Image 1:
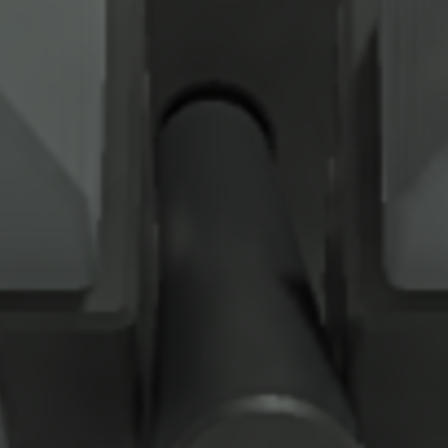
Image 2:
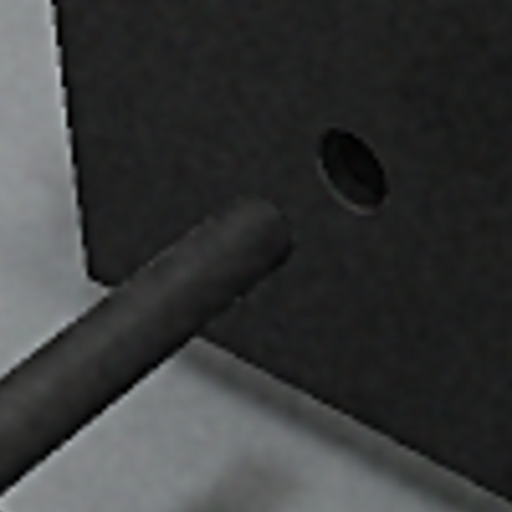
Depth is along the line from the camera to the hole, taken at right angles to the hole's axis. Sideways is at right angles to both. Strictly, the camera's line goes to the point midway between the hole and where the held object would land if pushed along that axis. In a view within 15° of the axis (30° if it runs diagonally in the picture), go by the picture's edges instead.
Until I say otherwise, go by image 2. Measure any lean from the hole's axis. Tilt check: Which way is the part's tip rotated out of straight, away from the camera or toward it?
The tip is rotated 2° away from the camera.

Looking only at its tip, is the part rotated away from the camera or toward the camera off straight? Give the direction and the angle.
Away from the camera, 2°

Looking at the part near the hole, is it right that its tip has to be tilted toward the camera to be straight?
Yes

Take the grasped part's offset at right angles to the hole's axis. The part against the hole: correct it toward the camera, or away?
away

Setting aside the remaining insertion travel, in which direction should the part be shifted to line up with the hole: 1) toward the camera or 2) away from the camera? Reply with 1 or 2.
2

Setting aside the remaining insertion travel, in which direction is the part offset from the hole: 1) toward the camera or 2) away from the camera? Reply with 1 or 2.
1

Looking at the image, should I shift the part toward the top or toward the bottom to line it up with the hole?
Shift it toward the bottom of the image.

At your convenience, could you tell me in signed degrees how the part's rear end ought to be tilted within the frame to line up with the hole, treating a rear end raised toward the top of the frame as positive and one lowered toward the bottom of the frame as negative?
+2°

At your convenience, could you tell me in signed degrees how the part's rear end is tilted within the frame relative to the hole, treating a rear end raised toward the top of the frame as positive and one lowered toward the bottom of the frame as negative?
-2°
